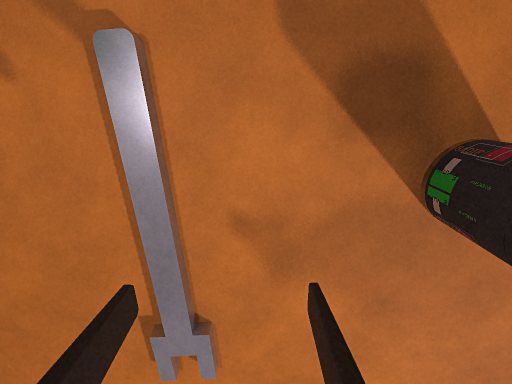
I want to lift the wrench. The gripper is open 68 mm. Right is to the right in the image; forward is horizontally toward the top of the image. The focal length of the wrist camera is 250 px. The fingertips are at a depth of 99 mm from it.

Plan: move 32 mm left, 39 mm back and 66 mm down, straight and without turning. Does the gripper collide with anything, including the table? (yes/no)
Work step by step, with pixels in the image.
Path of the gripper's tip: (222, 296) to (190, 272)
Height above the table: 101 mm to 35 mm
Nothing is in the way.
Answer: no
